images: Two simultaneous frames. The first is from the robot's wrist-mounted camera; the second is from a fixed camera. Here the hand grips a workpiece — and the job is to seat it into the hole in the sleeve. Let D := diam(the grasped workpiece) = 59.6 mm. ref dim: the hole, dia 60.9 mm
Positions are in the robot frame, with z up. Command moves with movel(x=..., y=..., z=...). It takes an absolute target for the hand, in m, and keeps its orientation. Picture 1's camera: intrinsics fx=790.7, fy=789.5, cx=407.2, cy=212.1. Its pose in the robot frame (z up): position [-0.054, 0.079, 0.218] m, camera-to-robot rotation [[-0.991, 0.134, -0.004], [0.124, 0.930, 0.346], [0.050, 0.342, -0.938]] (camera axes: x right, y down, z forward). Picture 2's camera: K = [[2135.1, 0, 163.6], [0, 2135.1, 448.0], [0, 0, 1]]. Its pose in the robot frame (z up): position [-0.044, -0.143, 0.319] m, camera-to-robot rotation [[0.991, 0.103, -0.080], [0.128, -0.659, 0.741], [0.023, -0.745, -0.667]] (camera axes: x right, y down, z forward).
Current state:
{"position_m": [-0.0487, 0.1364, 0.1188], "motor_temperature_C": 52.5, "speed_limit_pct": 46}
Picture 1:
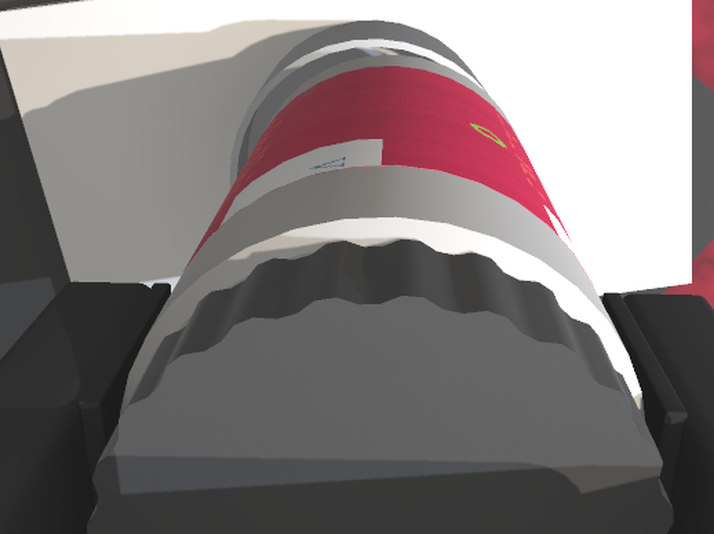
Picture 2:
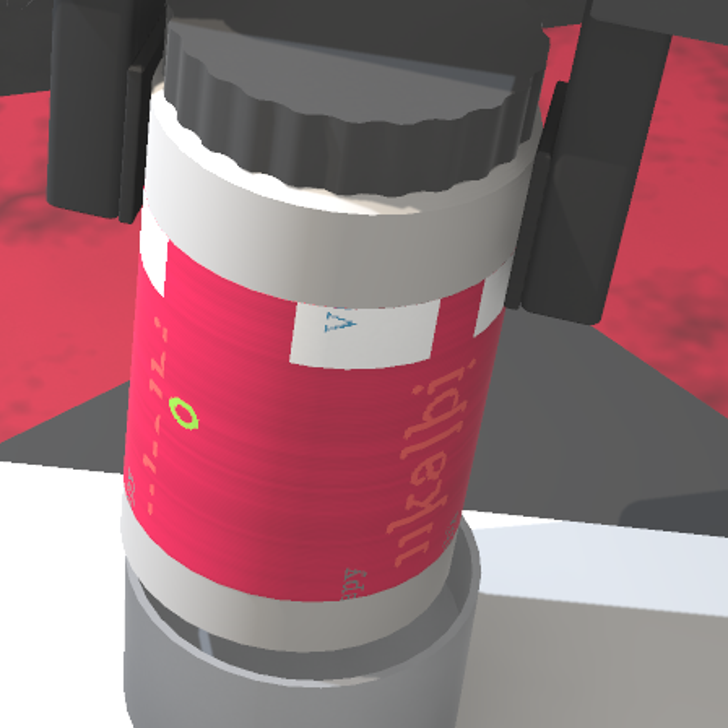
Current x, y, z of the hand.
[-0.0487, 0.1364, 0.1188]

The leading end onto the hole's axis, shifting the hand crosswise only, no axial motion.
movel(x=-0.0452, y=0.1358, z=0.1188)

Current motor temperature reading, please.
52.5 C
